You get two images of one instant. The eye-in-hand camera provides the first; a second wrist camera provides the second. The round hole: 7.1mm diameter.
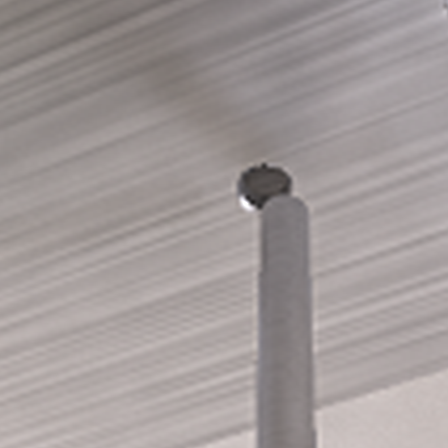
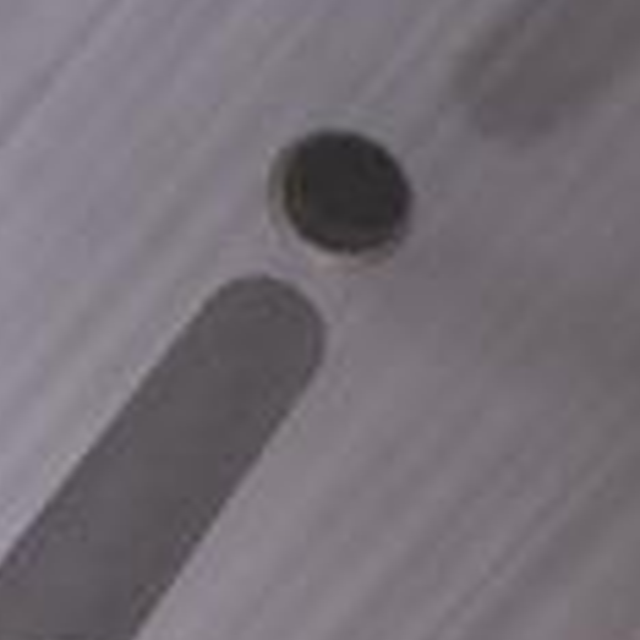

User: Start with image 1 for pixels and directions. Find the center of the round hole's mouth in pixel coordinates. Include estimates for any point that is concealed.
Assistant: (265, 190)

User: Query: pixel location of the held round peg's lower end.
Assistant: (285, 216)

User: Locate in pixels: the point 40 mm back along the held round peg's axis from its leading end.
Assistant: (285, 396)

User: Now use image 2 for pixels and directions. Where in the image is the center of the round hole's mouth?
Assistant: (340, 200)

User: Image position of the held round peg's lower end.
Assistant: (262, 336)

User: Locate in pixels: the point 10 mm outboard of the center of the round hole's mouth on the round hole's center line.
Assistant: (293, 264)

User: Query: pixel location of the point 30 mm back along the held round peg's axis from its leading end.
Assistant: (80, 583)

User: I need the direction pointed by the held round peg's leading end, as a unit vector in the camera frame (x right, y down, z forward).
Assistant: [0.06, -0.26, 0.96]

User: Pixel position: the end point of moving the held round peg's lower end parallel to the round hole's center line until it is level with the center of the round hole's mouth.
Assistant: (318, 258)

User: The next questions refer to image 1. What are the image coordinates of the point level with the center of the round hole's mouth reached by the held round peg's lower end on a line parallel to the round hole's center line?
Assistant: (284, 175)

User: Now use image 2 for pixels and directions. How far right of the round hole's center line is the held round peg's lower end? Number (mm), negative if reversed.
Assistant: -1.4

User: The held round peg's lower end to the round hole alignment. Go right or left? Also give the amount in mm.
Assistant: right, 1.4 mm

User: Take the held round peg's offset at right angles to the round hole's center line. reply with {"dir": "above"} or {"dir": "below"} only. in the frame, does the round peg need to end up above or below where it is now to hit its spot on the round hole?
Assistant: {"dir": "above"}

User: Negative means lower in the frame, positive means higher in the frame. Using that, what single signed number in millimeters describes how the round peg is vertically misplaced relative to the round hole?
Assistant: -3.5 mm
